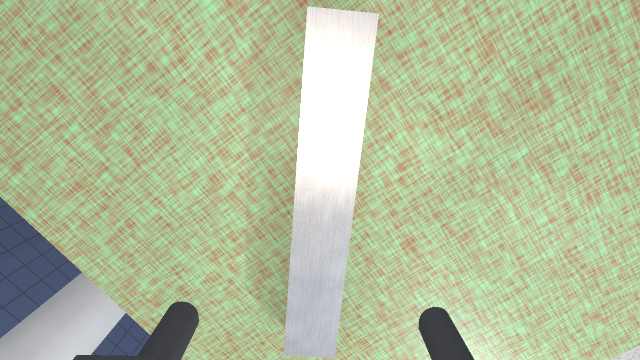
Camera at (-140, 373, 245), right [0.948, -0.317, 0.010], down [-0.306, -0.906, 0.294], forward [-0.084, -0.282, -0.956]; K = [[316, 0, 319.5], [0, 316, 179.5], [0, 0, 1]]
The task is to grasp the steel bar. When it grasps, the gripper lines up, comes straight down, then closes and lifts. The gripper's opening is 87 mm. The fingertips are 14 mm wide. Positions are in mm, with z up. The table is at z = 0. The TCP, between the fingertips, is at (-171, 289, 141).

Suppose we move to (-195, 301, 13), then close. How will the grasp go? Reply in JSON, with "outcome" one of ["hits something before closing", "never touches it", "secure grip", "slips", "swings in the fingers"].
{"outcome": "hits something before closing"}
